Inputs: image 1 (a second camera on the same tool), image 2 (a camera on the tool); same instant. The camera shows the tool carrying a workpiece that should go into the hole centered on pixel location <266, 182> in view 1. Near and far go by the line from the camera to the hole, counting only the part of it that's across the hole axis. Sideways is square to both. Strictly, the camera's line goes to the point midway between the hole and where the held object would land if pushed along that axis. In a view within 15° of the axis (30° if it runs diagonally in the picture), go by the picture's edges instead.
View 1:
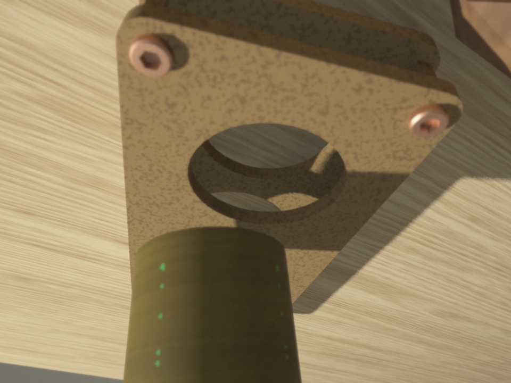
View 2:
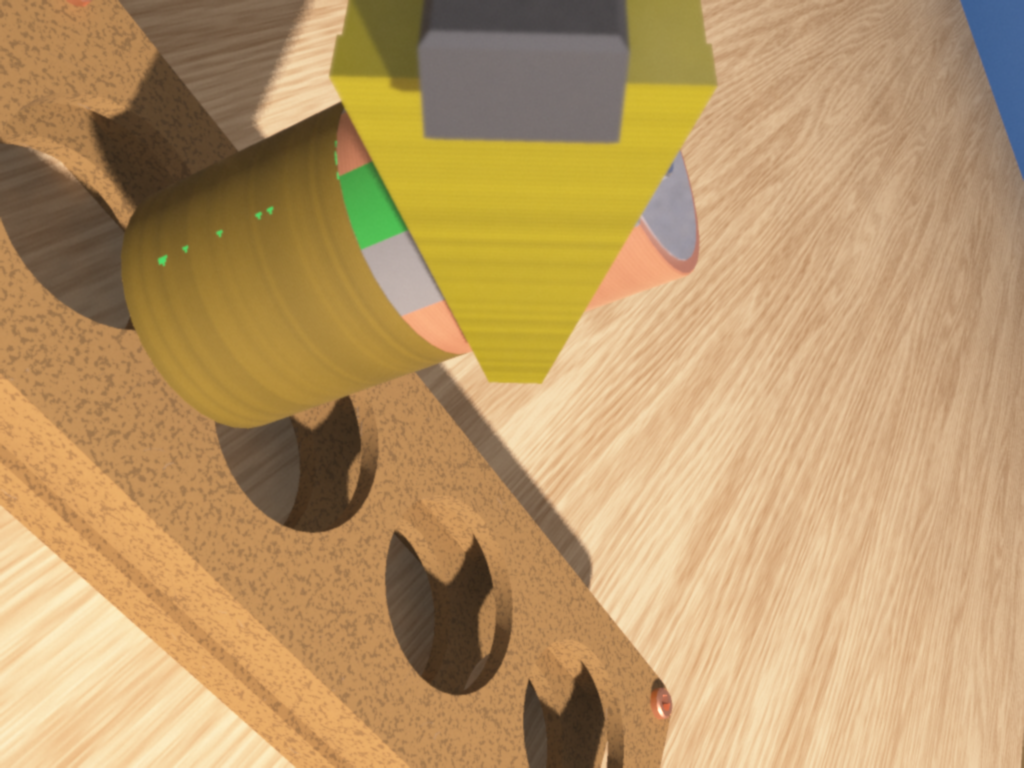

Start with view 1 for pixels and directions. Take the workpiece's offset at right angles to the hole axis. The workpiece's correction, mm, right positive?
10.5 mm
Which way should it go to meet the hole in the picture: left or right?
Right
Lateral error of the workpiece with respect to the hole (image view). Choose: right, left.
Left
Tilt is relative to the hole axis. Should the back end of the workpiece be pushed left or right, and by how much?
Left, 7°
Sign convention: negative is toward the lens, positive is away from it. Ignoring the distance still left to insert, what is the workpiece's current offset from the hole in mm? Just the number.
14.2
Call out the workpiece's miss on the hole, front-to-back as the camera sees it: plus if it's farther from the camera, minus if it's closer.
+14.2 mm
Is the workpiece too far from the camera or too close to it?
Too far from the camera, by 14.2 mm.
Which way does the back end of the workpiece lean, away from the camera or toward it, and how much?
Away from the camera, 5 degrees.
